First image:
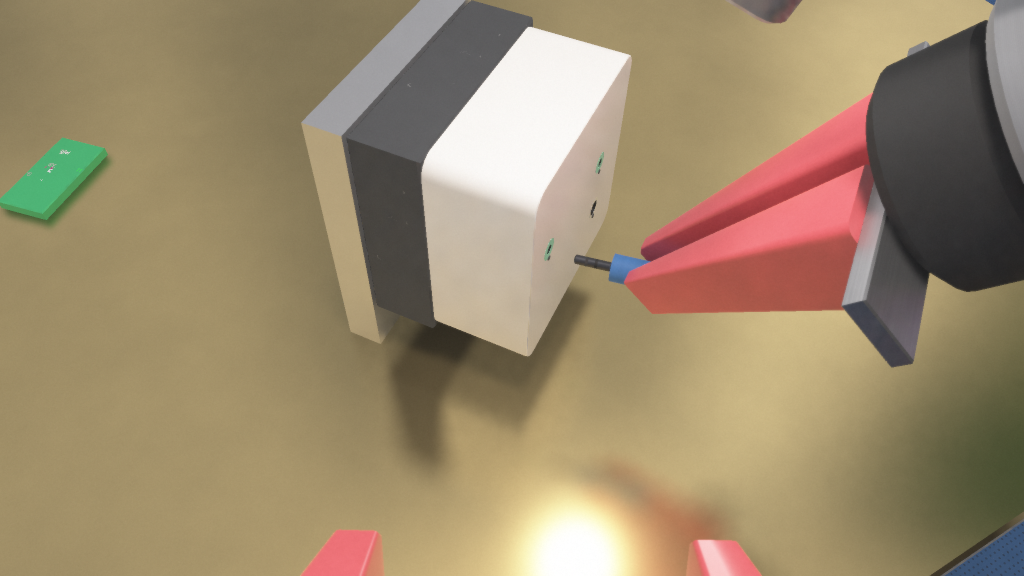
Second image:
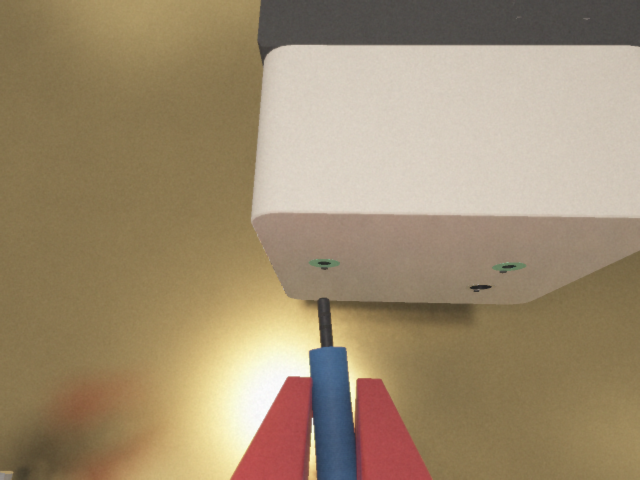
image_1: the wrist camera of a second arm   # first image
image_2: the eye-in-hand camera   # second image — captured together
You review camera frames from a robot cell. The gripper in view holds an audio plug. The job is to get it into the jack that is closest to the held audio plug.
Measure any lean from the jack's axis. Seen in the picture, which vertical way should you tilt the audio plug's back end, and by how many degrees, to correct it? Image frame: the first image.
Down, 7°
